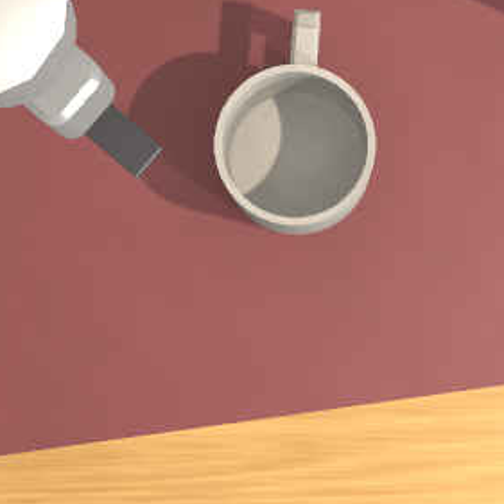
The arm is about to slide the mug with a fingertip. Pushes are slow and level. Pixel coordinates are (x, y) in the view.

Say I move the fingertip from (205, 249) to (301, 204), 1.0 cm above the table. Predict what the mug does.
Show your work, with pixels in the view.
In the view, it goes mostly right.
The center of mass is at (297, 141). Projected to the push's height, it's at (298, 146).
The push's line passes below the center of mass.
Pushing right, below the center of mass, turns it counterclockwise.
Answer: It slides, and turns counterclockwise by about 20° (seen from above).
